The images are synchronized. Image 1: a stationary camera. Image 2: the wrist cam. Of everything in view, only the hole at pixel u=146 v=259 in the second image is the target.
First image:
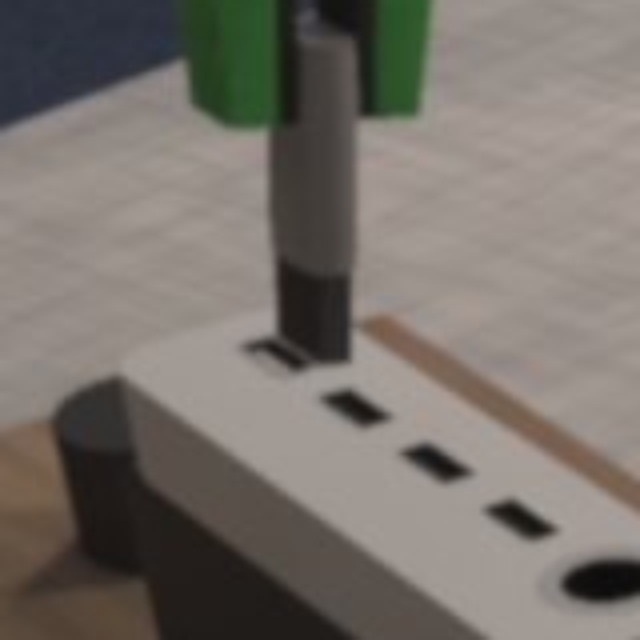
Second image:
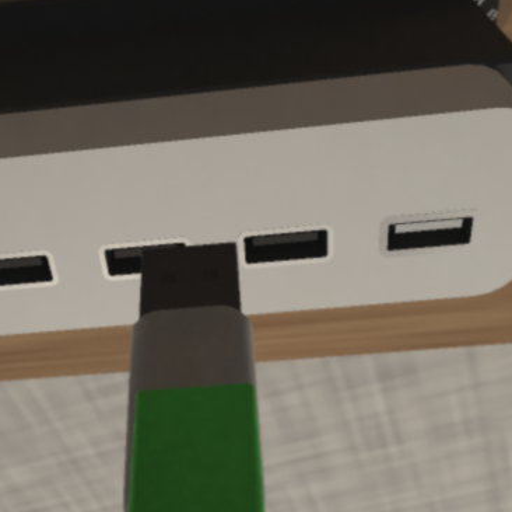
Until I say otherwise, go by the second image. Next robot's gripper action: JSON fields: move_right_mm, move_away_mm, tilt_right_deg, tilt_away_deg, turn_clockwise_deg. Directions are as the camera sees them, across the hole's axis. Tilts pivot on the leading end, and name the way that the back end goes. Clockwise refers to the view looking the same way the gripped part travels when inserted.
{"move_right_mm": -6.1, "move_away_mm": 11.3, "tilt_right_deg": -1, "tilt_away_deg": -10, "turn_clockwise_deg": 0}
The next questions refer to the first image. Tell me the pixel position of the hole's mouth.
(436, 463)
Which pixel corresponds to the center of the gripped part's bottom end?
(313, 350)
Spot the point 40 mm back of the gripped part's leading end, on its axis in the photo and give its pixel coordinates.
(312, 36)
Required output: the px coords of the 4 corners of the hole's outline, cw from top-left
(395, 452), (428, 441), (477, 474), (443, 485)
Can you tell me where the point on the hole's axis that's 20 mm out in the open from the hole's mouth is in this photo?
(411, 320)
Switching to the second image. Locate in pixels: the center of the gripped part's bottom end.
(190, 257)
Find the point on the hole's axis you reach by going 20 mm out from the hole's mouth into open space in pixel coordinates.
(139, 342)
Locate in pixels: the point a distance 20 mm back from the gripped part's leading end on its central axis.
(192, 381)
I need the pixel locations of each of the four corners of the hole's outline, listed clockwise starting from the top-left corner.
(103, 249), (185, 241), (189, 269), (108, 276)
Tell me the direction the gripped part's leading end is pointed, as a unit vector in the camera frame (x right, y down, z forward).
[0.00, -0.76, 0.65]
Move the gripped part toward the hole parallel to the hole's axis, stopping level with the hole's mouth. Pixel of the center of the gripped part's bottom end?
(191, 195)
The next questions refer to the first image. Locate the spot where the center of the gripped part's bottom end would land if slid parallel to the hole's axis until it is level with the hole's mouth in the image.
(335, 465)
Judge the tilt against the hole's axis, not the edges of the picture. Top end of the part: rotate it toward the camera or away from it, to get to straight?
Toward
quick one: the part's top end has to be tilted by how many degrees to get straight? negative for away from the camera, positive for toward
+4°
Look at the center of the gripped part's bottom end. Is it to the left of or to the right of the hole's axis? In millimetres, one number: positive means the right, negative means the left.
-12.5
